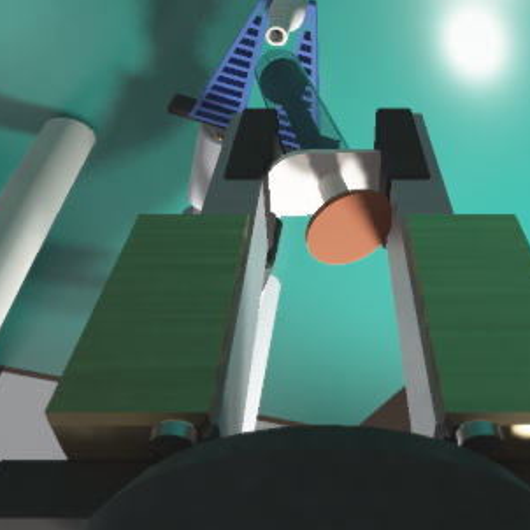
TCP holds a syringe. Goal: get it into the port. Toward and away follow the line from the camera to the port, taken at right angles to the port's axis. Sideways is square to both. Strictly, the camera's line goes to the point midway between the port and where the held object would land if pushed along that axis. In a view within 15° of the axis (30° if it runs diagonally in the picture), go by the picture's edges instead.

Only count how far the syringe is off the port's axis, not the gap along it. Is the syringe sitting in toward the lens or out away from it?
out
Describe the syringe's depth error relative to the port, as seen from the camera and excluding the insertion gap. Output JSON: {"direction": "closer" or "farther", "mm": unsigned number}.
{"direction": "farther", "mm": 1.8}
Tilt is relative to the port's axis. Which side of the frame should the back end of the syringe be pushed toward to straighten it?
Left
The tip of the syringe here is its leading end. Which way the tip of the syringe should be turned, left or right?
It should be turned to the right.
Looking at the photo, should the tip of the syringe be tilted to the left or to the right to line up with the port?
To the right.
